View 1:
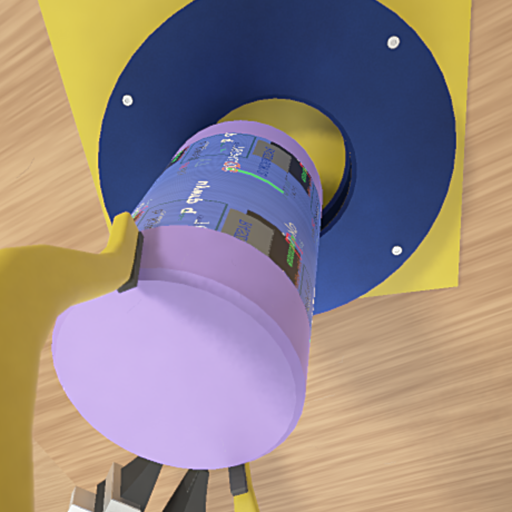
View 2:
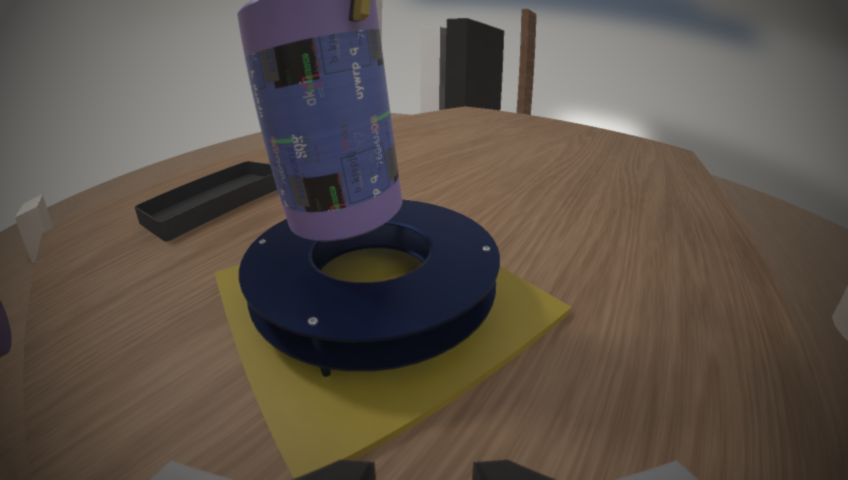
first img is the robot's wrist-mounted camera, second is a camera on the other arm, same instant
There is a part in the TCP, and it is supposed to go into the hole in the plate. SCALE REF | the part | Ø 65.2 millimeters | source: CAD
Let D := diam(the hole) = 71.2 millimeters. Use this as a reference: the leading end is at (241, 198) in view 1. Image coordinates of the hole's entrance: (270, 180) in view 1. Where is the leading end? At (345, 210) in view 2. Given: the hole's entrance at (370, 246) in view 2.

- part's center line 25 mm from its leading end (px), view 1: (231, 224)
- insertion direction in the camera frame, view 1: [0.13, -0.53, 0.84]
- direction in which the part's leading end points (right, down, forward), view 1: [0.26, -0.55, 0.79]
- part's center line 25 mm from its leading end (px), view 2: (336, 169)
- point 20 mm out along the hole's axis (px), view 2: (368, 216)
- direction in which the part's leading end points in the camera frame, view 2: [0.10, 0.83, 0.55]
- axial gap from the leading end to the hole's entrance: 25 mm
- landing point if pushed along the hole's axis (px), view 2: (349, 250)
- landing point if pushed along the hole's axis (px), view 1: (242, 177)
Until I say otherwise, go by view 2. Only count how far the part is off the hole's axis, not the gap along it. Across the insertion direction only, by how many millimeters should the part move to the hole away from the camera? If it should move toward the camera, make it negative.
+2 mm
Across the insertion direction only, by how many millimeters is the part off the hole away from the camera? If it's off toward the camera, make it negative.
-2 mm
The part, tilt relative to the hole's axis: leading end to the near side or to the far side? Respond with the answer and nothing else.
far side
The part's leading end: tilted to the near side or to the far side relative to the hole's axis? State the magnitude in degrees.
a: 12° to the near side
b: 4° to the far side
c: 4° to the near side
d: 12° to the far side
b
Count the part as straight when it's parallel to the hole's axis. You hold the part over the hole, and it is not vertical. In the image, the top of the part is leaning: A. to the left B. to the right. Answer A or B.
A
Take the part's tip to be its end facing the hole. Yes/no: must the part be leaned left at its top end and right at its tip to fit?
no
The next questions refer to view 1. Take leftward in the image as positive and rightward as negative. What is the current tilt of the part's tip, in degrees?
-8°
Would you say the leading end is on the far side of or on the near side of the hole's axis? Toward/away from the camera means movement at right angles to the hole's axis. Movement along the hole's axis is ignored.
near side
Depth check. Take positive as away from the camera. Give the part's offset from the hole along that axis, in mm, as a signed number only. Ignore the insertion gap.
-2
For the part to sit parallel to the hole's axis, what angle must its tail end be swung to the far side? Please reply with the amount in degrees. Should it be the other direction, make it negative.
-1
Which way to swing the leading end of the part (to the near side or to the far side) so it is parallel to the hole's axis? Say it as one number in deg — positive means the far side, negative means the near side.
1
